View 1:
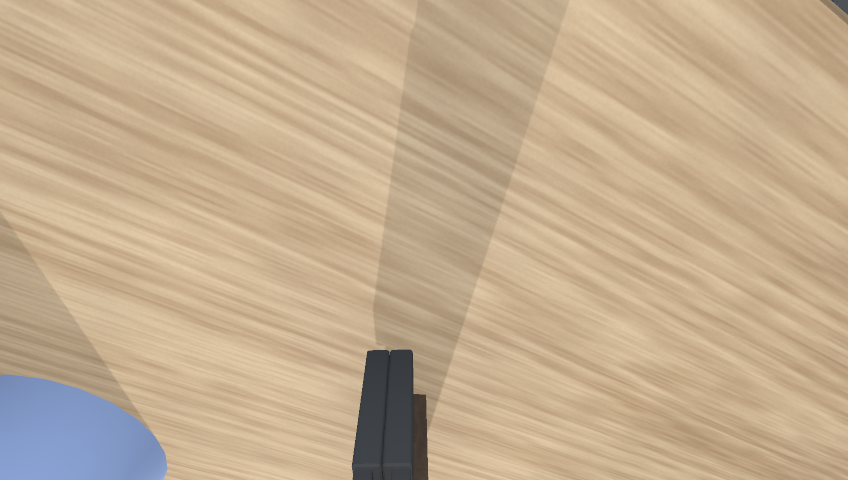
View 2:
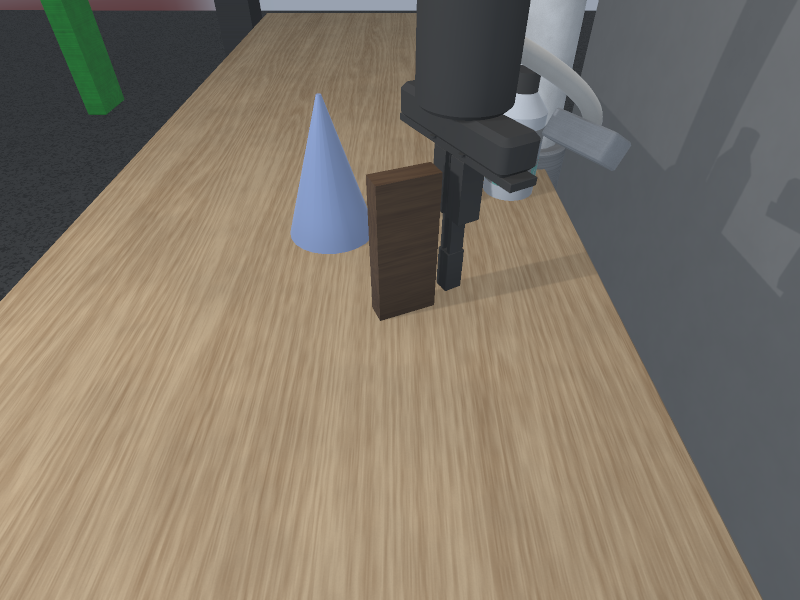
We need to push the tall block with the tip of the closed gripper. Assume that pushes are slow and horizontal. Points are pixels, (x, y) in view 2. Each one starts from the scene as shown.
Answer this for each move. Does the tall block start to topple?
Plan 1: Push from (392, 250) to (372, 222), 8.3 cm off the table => Yes
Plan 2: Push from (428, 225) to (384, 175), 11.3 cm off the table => Yes
